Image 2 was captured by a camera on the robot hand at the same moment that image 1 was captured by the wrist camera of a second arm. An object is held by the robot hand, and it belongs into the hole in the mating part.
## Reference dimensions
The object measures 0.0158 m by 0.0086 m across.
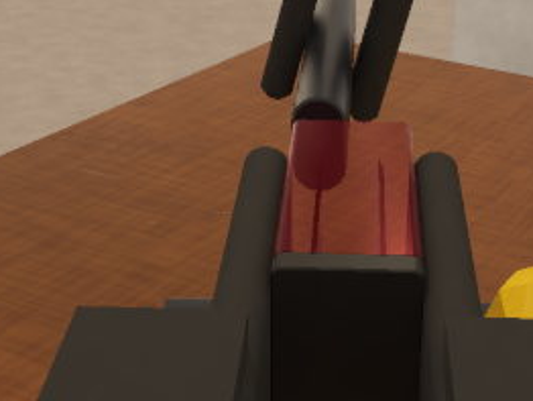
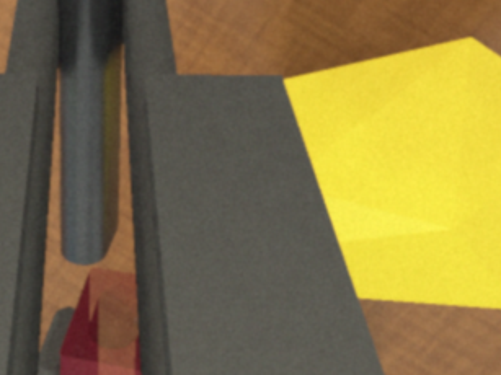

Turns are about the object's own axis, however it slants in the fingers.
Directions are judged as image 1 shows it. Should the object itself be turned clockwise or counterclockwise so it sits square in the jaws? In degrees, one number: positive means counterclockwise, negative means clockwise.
-16
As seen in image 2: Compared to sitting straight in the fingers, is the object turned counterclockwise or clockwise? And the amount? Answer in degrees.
clockwise, 16°
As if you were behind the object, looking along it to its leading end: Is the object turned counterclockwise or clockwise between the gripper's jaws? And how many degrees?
clockwise, 16°
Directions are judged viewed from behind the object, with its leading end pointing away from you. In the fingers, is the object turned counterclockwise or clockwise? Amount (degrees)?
clockwise, 16°
